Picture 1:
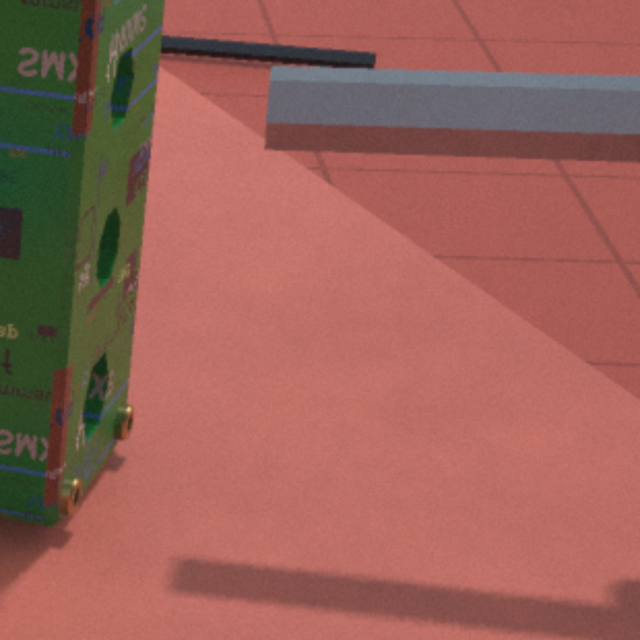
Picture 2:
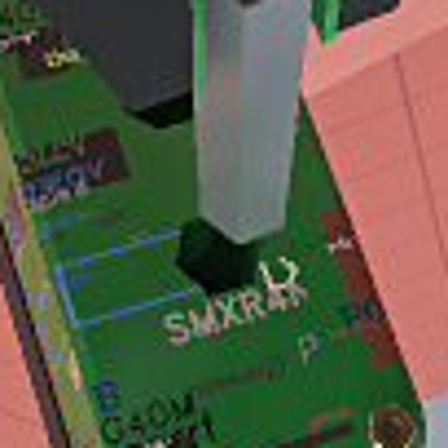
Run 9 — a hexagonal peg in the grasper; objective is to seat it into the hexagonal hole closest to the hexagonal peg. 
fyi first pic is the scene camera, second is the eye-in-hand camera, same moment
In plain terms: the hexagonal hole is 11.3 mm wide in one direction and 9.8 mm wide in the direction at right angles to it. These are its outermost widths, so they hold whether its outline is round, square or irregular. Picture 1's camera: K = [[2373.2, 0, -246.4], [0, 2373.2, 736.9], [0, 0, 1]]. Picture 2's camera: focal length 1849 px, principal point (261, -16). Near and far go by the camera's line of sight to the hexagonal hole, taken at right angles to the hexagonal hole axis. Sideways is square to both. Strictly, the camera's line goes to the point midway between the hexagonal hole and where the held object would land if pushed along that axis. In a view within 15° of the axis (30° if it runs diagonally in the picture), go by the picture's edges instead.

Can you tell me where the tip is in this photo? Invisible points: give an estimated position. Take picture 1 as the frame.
(268, 108)
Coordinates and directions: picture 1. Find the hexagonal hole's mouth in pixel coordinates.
(122, 88)
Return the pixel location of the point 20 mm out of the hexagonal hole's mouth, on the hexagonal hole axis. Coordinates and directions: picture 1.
(270, 107)
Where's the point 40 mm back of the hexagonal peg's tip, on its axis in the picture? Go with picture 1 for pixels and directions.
(589, 117)
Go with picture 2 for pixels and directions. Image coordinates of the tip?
(245, 197)
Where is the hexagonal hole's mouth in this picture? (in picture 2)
(218, 252)
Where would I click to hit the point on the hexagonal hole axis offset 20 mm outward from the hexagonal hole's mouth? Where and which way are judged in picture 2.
(246, 197)
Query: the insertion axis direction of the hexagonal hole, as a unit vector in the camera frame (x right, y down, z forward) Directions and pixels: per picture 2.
[-0.18, 0.43, 0.89]
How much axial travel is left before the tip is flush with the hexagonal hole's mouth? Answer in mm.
20 mm
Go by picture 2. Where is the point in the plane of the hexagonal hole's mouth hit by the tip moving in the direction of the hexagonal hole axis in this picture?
(218, 251)
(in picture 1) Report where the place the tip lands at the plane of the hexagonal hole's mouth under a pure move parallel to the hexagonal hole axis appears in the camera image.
(122, 89)
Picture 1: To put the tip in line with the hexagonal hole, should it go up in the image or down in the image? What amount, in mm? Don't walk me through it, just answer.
0 mm
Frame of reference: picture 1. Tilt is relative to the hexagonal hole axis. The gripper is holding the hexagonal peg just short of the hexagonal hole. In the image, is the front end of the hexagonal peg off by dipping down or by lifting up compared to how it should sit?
down
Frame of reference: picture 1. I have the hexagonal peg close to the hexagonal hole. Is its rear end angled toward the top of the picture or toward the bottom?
Top
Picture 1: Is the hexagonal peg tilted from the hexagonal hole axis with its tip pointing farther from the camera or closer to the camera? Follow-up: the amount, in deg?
closer, 9.4°
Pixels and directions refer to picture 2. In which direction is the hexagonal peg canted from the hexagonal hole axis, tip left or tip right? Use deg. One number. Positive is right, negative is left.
5.7
